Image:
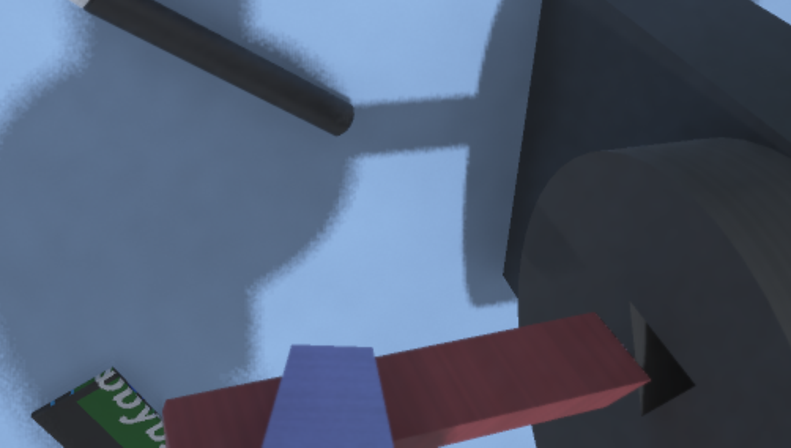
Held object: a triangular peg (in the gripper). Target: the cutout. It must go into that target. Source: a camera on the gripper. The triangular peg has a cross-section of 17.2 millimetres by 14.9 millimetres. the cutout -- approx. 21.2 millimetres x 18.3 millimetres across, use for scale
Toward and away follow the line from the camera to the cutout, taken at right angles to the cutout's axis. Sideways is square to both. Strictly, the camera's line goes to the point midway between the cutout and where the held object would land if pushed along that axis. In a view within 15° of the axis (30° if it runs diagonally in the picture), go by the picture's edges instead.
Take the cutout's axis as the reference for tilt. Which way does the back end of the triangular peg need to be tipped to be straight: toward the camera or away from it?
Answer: The back end needs to be tipped away from the camera.
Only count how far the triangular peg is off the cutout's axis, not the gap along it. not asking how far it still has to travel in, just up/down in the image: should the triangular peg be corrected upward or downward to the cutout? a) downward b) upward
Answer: a
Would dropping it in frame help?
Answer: Yes
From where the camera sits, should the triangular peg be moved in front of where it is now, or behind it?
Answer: in front
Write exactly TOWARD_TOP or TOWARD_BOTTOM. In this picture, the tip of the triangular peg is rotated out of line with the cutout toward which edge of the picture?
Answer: TOWARD_TOP
